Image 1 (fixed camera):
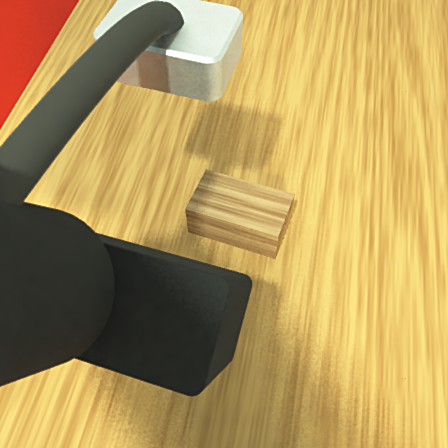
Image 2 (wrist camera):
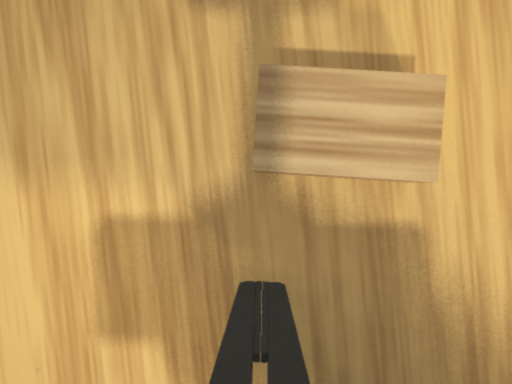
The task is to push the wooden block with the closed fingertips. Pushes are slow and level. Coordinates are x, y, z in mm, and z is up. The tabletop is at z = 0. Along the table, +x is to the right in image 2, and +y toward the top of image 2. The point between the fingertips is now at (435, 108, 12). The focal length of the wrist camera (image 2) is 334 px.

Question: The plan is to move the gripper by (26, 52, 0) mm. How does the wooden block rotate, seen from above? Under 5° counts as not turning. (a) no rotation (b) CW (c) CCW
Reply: a
